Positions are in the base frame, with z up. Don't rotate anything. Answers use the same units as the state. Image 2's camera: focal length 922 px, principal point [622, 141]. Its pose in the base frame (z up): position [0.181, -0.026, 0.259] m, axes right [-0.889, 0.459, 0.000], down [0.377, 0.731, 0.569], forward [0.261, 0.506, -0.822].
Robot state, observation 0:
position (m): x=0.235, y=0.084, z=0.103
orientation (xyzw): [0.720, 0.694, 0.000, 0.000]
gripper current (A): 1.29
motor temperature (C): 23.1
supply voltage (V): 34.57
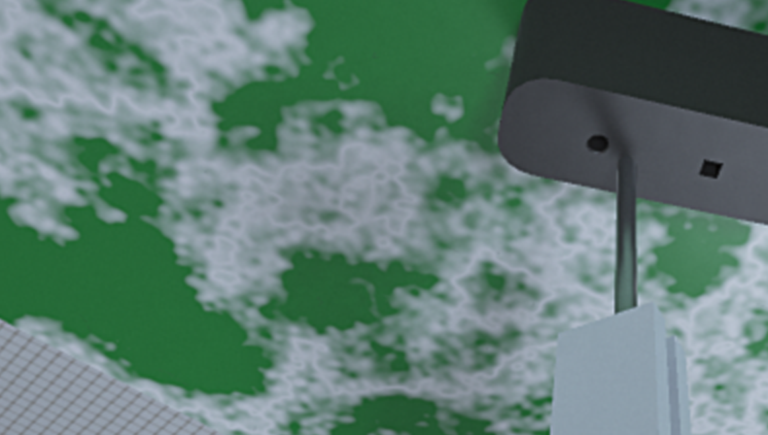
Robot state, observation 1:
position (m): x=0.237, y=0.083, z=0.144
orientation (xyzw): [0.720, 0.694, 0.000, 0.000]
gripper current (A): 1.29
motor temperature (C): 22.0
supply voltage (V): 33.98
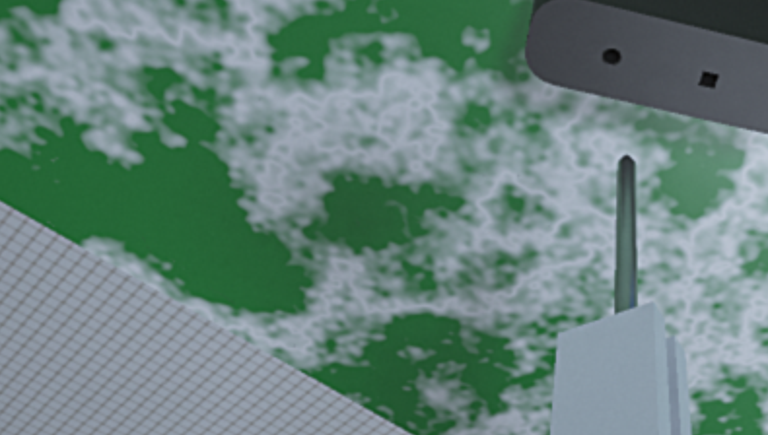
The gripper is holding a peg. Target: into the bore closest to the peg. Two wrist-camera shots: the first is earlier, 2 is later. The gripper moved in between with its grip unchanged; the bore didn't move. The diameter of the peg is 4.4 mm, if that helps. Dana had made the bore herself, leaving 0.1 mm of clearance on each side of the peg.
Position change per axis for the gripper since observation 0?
x=0.002, y=-0.001, z=0.041
